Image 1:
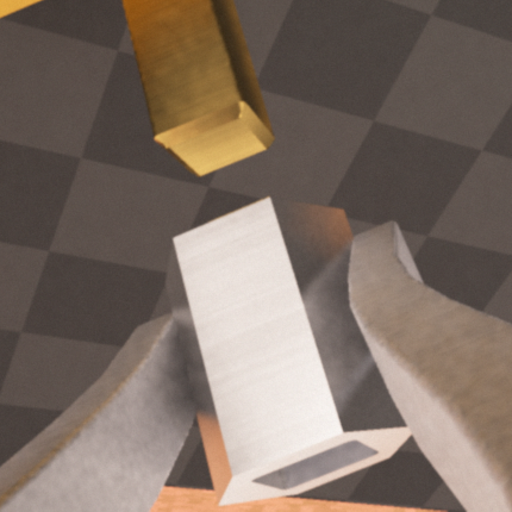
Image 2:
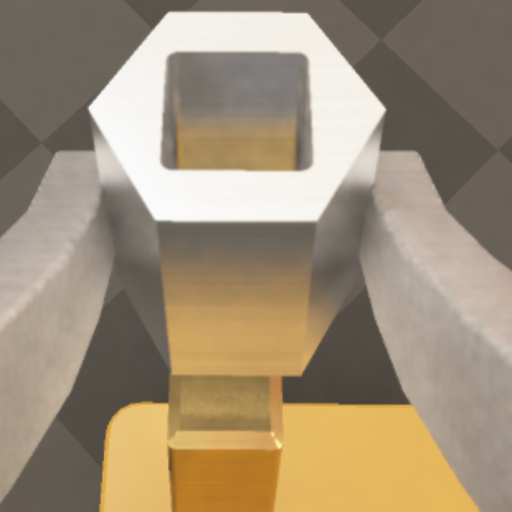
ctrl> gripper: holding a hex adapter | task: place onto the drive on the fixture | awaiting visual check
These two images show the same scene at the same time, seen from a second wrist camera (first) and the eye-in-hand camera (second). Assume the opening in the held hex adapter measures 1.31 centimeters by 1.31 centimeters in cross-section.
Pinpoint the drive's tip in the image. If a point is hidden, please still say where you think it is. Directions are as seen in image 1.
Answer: (219, 148)

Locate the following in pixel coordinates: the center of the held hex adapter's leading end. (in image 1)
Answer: (253, 244)

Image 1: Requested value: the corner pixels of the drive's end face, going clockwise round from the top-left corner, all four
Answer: (165, 147), (241, 115), (269, 149), (199, 177)

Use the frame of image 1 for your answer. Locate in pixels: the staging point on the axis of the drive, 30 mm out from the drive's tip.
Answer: (276, 362)

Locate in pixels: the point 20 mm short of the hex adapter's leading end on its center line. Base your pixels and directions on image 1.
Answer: (294, 385)

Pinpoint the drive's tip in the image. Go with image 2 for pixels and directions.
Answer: (225, 387)

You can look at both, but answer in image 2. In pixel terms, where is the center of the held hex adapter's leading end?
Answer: (237, 276)

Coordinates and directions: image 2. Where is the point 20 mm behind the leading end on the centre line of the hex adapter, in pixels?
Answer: (237, 173)

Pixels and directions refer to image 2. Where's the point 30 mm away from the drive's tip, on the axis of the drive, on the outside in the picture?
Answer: (230, 247)

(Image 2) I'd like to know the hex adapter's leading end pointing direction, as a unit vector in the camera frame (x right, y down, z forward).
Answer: [0.00, 0.65, 0.76]

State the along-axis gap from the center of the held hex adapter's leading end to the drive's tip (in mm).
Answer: 11

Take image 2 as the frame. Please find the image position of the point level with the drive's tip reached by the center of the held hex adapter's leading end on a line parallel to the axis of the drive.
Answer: (234, 325)

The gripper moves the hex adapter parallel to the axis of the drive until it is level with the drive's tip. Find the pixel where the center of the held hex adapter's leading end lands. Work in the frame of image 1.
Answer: (233, 172)

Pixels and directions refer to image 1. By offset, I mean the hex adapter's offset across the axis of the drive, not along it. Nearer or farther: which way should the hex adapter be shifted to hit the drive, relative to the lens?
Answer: Nearer

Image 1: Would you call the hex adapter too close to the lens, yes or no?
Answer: No

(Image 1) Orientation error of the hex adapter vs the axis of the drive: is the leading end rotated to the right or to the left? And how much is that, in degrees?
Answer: 1° left

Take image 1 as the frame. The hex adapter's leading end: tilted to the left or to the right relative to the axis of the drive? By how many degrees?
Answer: 1° left

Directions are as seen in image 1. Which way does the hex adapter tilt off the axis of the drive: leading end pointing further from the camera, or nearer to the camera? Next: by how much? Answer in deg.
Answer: 1° further

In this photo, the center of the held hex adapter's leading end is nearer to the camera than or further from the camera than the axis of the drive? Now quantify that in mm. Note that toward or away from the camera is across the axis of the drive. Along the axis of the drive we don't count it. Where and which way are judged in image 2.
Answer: 8 mm further

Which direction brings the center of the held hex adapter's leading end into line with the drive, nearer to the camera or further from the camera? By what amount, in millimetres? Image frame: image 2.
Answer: 8 mm nearer

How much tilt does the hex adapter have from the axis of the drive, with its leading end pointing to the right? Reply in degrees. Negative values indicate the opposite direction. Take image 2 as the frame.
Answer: 1

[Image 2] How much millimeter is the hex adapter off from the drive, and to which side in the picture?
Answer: 1 mm to the right

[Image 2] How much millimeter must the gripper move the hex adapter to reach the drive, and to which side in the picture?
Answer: 1 mm to the left
